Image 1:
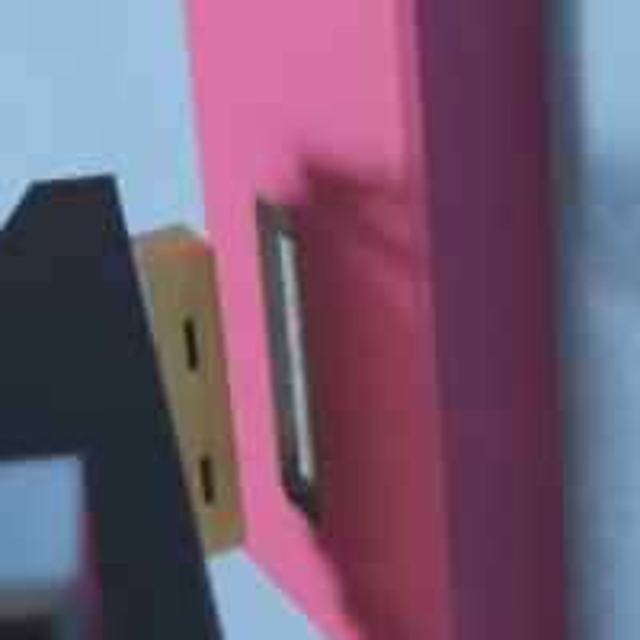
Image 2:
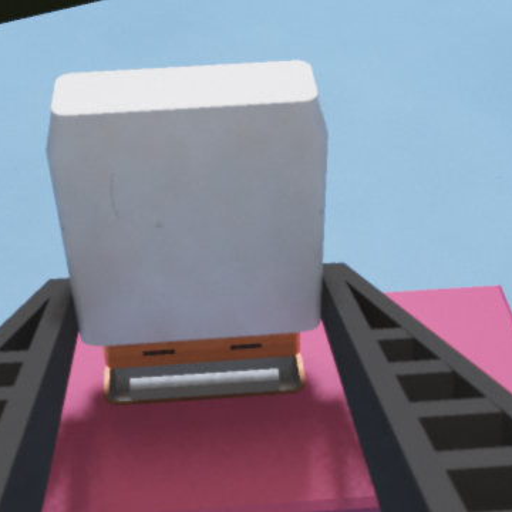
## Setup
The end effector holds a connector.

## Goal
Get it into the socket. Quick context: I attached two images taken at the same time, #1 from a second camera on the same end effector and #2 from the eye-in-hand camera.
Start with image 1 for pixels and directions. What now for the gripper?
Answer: It's lined up and straight, so push it straight in.
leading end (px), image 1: (214, 386)
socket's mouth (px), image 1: (288, 364)
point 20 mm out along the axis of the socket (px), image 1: (78, 427)
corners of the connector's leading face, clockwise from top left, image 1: (179, 217), (215, 245), (249, 551), (214, 514)
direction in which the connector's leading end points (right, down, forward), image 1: [0.92, -0.25, 0.31]
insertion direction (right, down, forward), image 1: [0.92, -0.24, 0.31]
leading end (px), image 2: (202, 345)
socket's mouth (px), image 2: (204, 375)
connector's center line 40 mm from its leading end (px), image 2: (187, 134)
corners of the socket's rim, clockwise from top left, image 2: (110, 363), (295, 350), (301, 389), (108, 402)
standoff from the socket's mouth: 7.2 mm
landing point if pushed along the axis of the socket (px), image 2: (204, 375)
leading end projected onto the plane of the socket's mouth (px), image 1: (288, 364)
